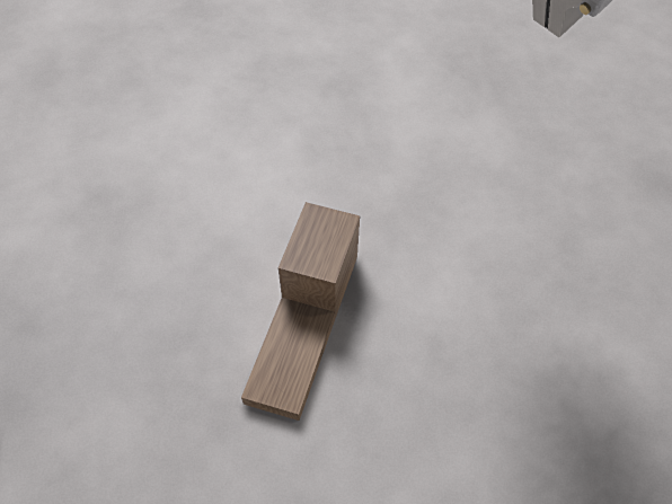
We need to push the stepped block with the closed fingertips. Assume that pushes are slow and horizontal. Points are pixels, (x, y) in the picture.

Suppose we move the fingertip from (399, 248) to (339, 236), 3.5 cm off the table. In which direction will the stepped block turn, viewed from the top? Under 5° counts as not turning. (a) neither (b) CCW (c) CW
b
